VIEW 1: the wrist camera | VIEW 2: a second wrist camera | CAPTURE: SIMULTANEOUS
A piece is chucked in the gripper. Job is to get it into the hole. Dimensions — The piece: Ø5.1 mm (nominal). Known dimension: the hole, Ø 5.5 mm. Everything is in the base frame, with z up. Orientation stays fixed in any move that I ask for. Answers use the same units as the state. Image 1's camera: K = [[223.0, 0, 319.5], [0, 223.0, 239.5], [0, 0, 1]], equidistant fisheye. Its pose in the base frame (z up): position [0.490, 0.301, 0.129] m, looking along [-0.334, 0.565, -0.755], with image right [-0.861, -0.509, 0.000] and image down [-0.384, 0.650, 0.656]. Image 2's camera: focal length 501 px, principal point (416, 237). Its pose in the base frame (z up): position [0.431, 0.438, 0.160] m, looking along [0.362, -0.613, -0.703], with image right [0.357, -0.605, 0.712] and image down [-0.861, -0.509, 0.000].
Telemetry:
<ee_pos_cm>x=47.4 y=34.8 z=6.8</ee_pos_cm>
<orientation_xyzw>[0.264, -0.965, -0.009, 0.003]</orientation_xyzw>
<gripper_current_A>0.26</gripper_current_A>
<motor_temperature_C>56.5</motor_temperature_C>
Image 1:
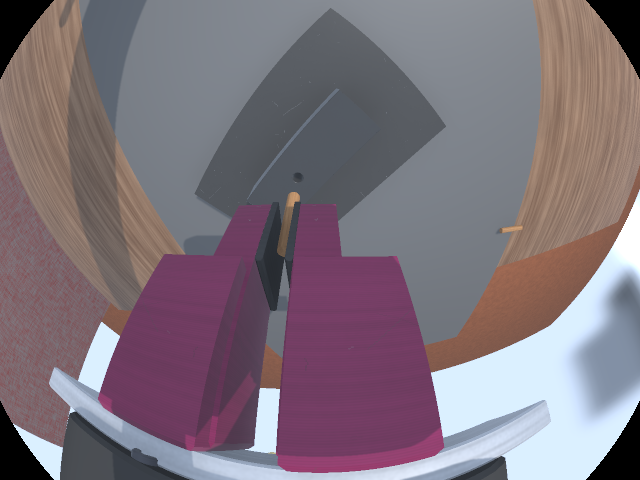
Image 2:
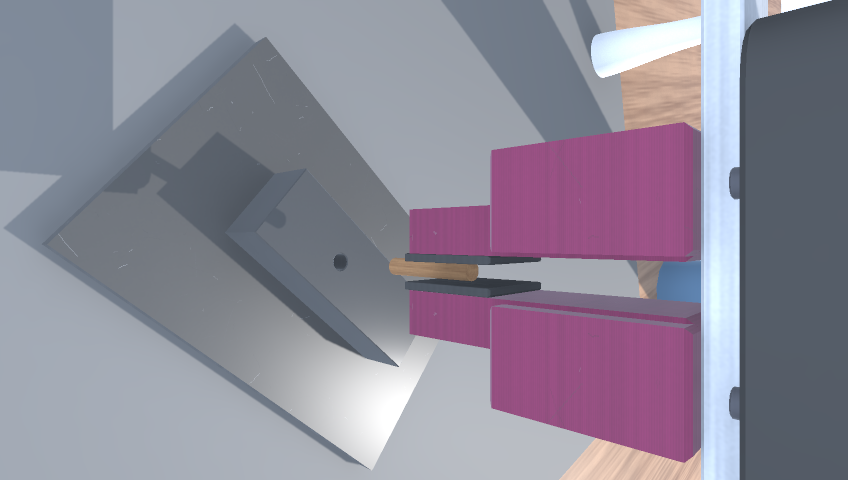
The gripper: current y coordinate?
34.8
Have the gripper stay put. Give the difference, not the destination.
x=0.0 y=0.0 z=0.0
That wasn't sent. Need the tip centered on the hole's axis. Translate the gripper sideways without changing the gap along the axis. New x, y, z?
x=47.3 y=35.0 z=6.8
